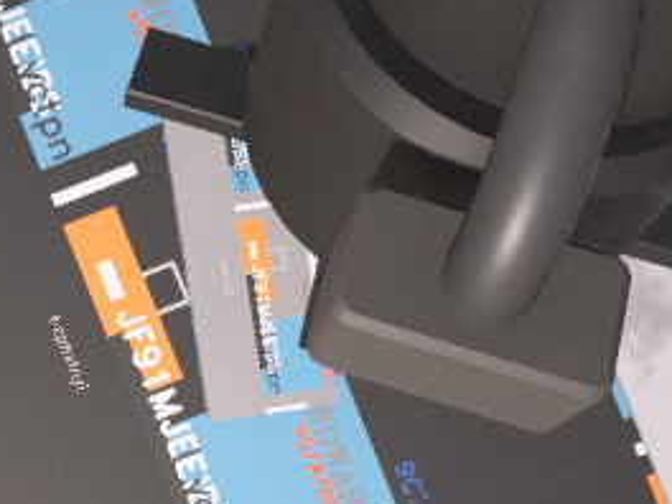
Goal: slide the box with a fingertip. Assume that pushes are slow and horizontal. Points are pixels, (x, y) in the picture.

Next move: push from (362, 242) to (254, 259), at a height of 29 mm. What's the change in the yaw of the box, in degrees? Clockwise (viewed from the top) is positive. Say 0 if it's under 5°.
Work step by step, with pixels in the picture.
In the picture, it goes mostly left.
The center of mass is at (246, 260).
The push's line passes through the center of mass.
Pushing left, through the center of mass, slides it with almost no turn.
Answer: 0
